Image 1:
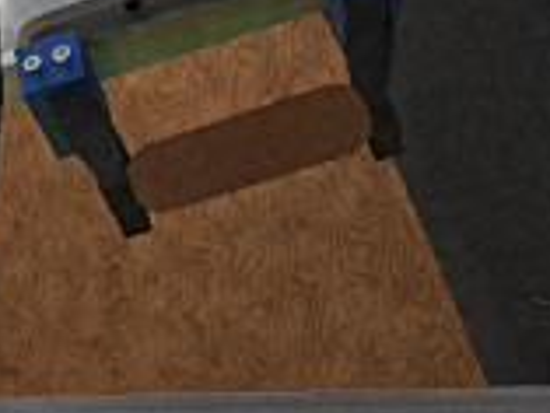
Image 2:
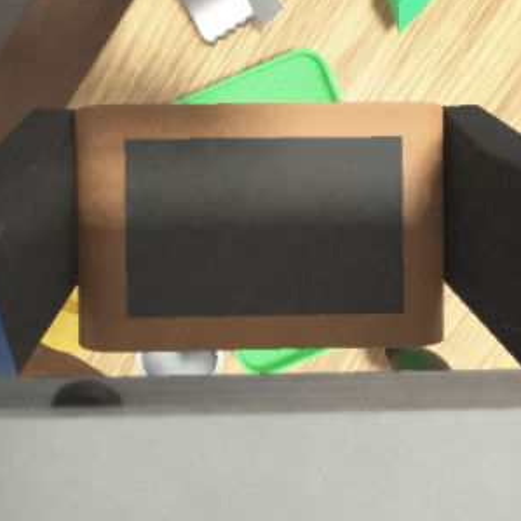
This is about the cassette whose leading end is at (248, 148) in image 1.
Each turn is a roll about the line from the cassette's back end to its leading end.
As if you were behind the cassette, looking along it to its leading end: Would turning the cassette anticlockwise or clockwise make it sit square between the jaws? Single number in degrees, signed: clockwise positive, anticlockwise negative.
0
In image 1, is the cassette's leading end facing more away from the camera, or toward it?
Toward
